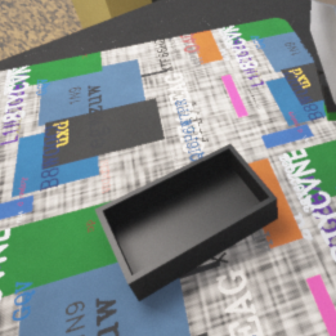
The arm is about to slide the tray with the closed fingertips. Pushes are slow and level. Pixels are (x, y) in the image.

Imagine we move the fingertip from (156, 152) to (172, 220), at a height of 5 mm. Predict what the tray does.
It slides, and turns counterclockwise by about 15° (seen from above).
